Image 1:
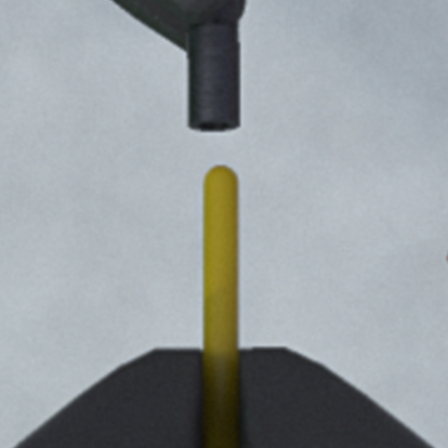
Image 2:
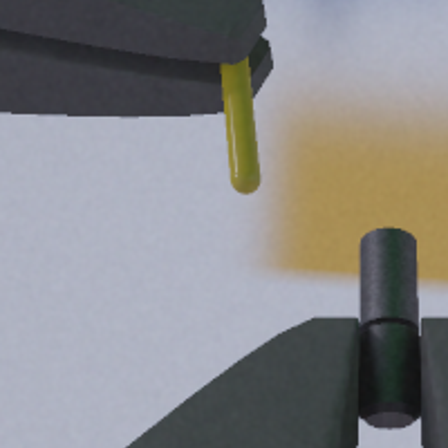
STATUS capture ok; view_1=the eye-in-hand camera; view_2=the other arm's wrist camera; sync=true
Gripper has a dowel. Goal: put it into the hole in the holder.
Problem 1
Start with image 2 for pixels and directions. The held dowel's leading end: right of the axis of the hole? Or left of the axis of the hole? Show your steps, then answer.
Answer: Tip at (246, 191), hole at (388, 243)
Gap along the axis ≈ 12.0 mm
Pushed straight in, it lands at (241, 248)
Its miss has a component of 146.6 px left
Scale that way ≈ 5.93 px/mm
Offset = 146.6 / 5.93 = 24.7 mm
Final answer: Left

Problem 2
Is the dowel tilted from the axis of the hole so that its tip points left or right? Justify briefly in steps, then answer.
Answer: Tip at (246, 191)
30 mm back along its center line: (235, 67)
If it were straight, that would be at (258, 67)
The difference has a component of 23.2 px left
At about 5.21 px/mm, that's 23.2 / 5.21 = 4.5 mm
Its tail end leans asin(4.5 / 30) = 9° that way, so its tip points right
Final answer: Right

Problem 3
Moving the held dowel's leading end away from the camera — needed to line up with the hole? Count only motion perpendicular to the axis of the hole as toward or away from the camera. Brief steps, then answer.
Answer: Image 2: tip at (246, 191), hole at (388, 243)
Image 1: tip at (221, 166), hole at (213, 126)
Let g be the gap along the axis, d the offset away from image 2's camera, and s the offset to the right in image 2
s ≈ -24.7 mm
In image 2 it looks 9.5 mm out along the axis: 0.83 g - 0.55 d - 0.06 s = 9.5
In image 1 it looks 1.0 mm across the axis (right is positive): 0.99 d + 0.1 s = 1.0
Solving: g = 12.0 mm, d = 3.5 mm
Final answer: No
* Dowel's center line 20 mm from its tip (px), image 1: (221, 296)
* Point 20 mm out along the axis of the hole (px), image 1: (214, 236)
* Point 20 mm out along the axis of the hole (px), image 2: (387, 151)
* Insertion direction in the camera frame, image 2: [0.01, 0.88, -0.48]
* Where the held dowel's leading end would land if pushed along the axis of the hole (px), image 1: (220, 86)

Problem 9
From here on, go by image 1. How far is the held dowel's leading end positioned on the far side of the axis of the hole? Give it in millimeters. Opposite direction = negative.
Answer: -25.0

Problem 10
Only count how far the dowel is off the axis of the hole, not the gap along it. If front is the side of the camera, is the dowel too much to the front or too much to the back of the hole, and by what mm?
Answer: Too much to the front, 25.0 mm.
